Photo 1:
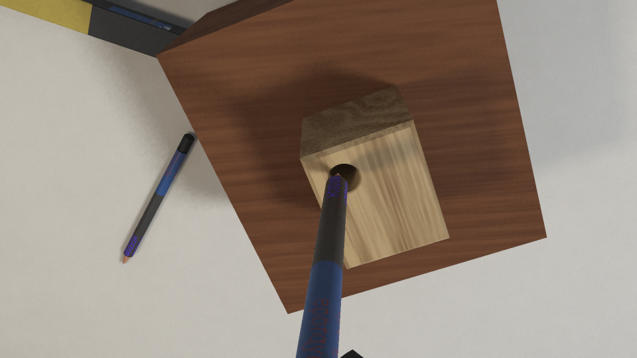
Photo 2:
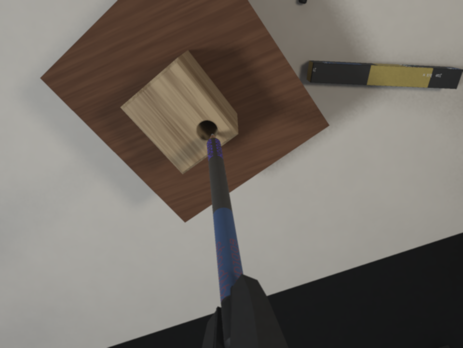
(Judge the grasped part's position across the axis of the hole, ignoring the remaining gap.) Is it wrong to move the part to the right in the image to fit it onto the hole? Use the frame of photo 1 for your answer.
No

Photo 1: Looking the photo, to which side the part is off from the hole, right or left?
Left

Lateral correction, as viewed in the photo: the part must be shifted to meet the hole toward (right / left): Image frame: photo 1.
Right

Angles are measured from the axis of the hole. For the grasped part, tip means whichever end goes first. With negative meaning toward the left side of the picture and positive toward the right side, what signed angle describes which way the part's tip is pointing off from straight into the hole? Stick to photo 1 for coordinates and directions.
+3°

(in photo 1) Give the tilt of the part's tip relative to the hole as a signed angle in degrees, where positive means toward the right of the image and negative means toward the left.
+3°

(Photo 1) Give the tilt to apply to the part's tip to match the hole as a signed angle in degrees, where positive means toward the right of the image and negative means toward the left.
-3°

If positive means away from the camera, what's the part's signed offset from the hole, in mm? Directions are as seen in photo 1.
-2.9 mm

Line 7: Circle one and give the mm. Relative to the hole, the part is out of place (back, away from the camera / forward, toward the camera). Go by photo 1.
Forward, toward the camera, 2.9 mm

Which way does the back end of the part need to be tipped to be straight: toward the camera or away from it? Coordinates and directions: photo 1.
The back end needs to be tipped away from the camera.

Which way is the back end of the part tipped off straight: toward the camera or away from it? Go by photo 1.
The back end is tipped toward the camera.

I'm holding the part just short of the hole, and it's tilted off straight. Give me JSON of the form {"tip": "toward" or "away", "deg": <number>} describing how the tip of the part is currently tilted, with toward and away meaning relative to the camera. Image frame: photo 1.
{"tip": "away", "deg": 7}
